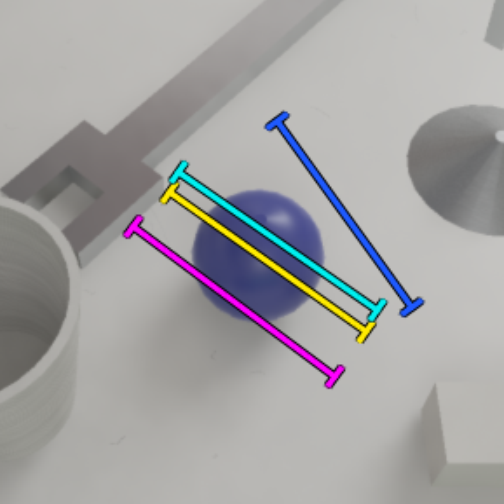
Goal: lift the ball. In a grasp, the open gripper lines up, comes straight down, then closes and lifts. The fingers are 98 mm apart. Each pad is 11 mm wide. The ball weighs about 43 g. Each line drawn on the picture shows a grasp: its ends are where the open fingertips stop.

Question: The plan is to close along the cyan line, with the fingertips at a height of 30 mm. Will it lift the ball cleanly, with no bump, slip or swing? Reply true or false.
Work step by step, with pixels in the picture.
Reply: Open fingertips: (178, 172) and (377, 310)
Way in: clear.
The fingers overlap it by 22 mm from their tips.
Width at the pads: 49 mm
Once gripped, the pads press on it about 15° from head-on.
Weight: about 43 g
Center of mass: (257, 255), 8 mm horizontally from the middle of where it's gripped
The pads can hold that.
Answer: true
